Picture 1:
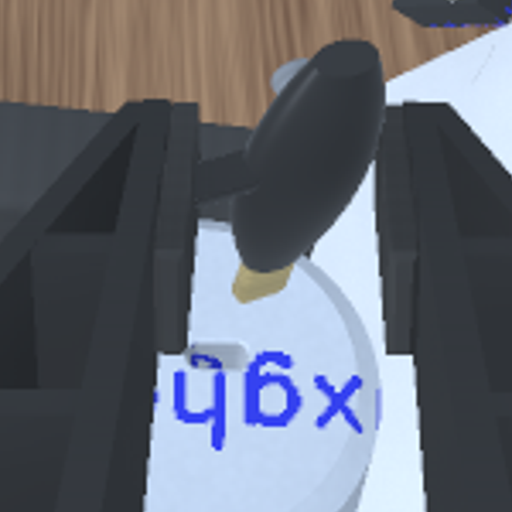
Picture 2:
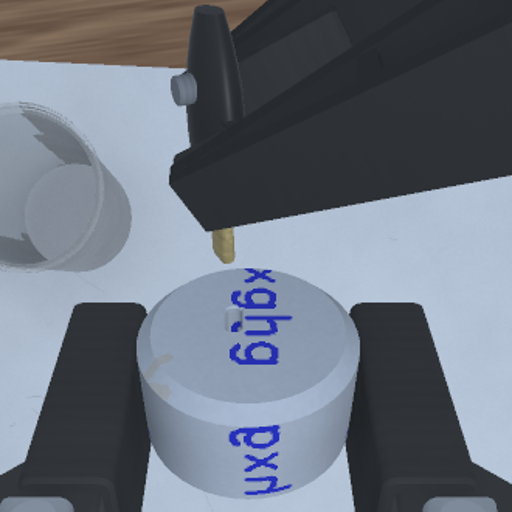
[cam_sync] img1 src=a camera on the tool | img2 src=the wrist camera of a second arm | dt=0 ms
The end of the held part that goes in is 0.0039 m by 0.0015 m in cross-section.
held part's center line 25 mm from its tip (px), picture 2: [210, 30]

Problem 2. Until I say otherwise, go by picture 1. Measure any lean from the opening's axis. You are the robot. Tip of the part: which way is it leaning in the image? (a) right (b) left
b

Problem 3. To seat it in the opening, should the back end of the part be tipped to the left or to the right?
left
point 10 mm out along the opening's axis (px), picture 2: [232, 253]
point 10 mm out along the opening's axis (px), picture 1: [224, 287]

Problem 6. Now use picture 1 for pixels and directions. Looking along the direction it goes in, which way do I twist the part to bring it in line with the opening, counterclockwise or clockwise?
Twist it 25° clockwise.

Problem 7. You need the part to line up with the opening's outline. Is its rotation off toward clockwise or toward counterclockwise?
It's off toward counterclockwise.

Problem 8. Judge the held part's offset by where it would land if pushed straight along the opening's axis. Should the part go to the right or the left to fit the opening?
It should go to the left.

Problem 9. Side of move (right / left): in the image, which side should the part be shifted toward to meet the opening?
Left
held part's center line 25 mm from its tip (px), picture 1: [339, 76]
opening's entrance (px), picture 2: [233, 318]

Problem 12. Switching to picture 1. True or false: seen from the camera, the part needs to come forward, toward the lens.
True

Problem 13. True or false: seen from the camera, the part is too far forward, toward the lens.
False
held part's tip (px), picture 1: [257, 290]
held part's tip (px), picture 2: [224, 257]
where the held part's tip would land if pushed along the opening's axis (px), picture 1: [250, 341]
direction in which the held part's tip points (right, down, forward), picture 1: [-0.20, 0.60, 0.77]

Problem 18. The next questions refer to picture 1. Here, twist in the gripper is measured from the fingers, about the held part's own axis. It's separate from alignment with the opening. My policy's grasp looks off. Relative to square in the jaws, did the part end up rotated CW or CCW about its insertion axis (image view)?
CCW

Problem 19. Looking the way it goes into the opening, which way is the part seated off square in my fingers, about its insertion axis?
Counterclockwise
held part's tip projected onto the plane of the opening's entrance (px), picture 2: [225, 306]
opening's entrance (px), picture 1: [217, 354]
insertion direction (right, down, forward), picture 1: [-0.08, 0.59, 0.80]

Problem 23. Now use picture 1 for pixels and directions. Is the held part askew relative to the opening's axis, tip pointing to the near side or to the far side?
near side
